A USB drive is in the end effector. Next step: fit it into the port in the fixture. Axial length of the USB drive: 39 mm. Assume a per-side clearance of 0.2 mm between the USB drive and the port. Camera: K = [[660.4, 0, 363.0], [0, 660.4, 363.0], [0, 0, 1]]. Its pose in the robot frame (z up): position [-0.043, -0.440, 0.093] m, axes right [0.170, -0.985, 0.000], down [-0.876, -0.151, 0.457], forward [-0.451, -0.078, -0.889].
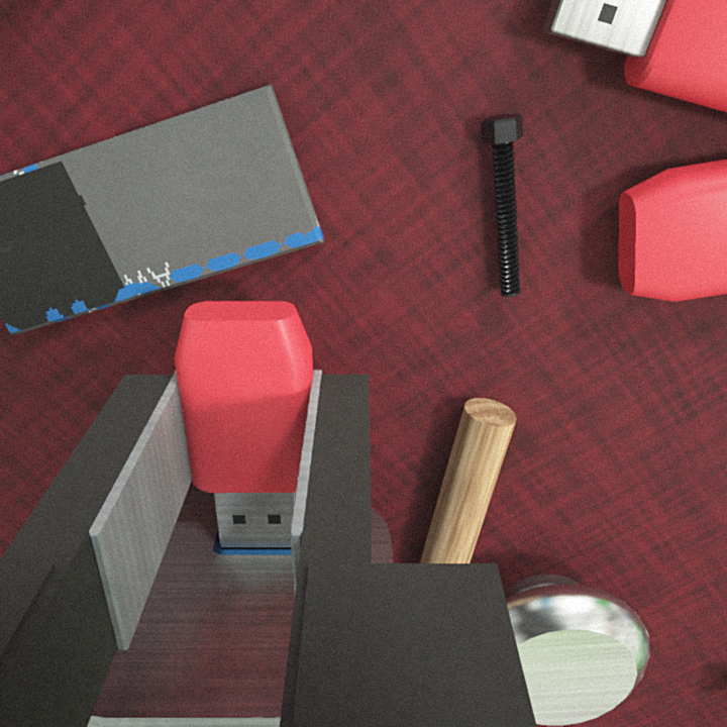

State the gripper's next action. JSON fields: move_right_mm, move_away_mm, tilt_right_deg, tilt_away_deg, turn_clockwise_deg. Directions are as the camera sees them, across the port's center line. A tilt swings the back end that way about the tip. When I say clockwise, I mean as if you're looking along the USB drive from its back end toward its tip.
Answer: {"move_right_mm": -0.1, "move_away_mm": 0.0, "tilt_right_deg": 0, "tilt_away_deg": 0, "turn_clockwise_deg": 0}
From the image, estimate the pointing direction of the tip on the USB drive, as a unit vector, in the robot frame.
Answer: [-0.99, -0.17, 0.00]
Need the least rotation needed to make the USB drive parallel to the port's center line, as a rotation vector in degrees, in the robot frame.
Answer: [0, 0, 0]
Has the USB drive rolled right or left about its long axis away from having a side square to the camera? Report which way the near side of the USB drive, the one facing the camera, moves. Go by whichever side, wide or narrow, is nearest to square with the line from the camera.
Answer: left
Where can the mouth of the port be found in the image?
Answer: (261,539)
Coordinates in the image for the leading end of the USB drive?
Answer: (261,538)
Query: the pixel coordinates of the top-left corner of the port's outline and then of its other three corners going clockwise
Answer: (224,528), (301,528), (299,550), (218,550)
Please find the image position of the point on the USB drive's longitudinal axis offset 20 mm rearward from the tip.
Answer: (251,430)
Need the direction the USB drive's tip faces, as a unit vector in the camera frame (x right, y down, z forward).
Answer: [0.00, 0.89, 0.46]
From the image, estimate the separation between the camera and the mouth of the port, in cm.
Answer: 10.9 cm
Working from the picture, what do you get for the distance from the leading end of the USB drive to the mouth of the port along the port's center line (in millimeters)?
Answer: 0.2
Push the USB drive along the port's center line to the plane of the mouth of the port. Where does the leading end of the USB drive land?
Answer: (261,539)
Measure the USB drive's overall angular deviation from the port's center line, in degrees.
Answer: 0
